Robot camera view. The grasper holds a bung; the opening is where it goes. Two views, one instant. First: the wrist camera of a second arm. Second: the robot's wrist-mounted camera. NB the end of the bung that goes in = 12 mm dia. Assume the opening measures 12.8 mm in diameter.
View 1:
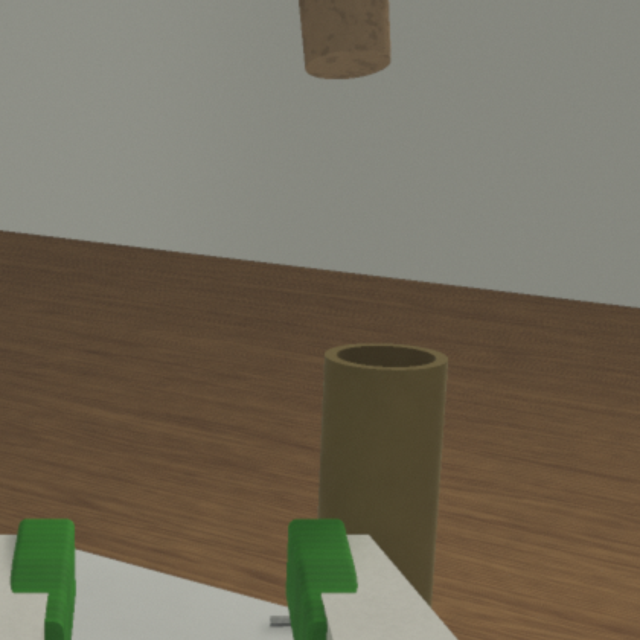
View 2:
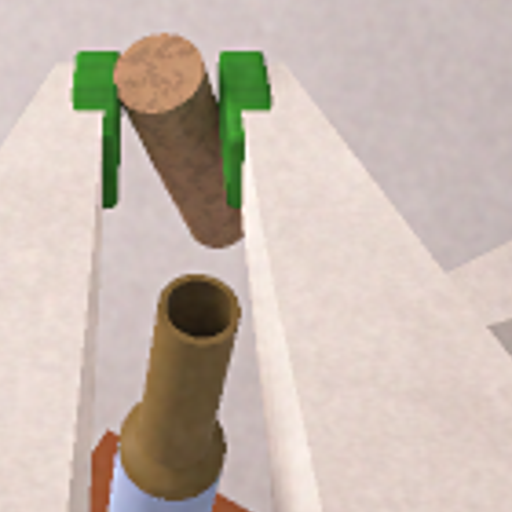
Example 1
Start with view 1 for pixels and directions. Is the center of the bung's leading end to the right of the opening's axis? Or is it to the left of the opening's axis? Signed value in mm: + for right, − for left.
-7
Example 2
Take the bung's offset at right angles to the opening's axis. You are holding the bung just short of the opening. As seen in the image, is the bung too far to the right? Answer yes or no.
No
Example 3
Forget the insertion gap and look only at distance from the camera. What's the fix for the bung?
Move it toward the camera.
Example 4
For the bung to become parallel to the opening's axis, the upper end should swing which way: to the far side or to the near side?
near side
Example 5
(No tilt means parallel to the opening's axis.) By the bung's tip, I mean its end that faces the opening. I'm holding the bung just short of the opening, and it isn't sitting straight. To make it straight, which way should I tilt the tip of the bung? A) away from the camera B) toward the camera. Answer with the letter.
A
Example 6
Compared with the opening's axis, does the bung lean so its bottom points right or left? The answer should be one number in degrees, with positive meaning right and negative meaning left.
+6.6
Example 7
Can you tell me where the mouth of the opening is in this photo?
(386, 356)
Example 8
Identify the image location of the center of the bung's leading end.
(347, 65)
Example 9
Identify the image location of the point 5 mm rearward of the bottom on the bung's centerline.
(345, 26)
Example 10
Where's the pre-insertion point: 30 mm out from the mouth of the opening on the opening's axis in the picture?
(399, 118)
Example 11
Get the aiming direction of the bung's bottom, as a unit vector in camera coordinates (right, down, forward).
[0.06, 0.99, -0.08]
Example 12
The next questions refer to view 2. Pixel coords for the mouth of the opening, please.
(199, 308)
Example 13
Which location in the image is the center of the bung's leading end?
(219, 218)
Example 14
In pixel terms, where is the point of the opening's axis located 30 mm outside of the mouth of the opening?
(219, 208)
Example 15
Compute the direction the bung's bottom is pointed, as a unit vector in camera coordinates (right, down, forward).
[0.23, 0.58, 0.78]
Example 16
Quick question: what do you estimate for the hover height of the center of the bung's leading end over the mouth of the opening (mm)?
36 mm
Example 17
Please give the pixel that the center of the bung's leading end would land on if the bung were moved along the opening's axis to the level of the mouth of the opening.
(194, 340)
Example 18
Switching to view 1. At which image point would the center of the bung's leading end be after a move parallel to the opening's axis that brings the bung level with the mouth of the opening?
(335, 349)
